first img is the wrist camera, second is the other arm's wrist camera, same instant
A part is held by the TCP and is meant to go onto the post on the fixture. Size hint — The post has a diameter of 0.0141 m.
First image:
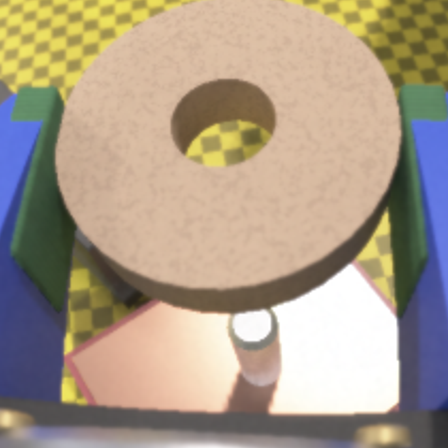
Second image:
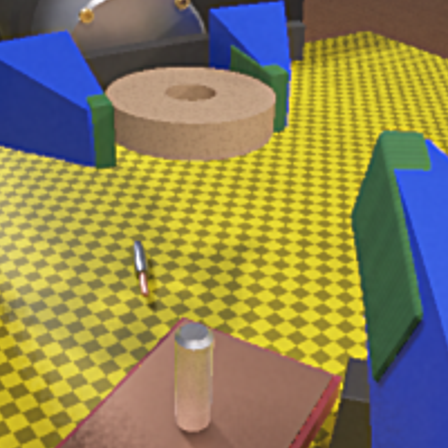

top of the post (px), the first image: (252, 323)
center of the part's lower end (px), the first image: (232, 160)
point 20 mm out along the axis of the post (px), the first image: (246, 297)
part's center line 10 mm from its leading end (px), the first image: (223, 124)
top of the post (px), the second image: (194, 332)
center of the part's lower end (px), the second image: (190, 127)
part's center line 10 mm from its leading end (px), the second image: (190, 94)
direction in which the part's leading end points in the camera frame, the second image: [-0.01, 0.86, 0.51]
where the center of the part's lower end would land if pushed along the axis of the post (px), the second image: (188, 334)
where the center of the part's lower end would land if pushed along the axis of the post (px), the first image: (260, 322)
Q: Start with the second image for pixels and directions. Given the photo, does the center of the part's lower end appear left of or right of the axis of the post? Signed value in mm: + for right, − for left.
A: -2
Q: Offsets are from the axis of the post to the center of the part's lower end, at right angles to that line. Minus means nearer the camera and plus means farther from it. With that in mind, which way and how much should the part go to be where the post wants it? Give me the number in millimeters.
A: +1 mm
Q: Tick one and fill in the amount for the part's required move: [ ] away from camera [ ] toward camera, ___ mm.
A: Away from camera, 1 mm
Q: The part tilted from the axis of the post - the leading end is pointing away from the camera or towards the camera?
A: towards
